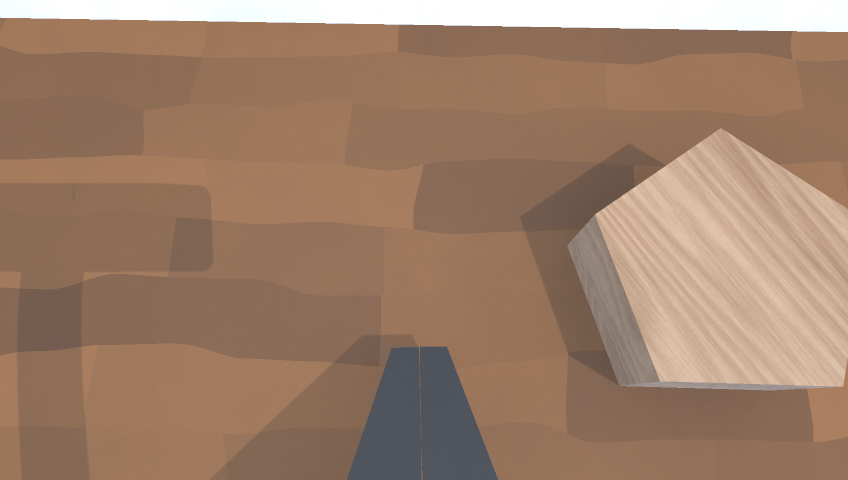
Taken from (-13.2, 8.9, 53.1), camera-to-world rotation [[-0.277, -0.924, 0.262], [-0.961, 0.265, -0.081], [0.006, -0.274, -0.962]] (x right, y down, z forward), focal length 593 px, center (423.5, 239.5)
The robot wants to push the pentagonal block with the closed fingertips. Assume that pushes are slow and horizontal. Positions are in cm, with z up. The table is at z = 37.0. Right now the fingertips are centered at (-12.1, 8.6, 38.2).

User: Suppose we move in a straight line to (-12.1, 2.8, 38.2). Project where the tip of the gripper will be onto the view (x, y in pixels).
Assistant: (639, 297)

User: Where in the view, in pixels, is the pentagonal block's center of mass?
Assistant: (709, 274)

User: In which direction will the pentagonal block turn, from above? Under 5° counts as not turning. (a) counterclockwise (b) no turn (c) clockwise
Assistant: b
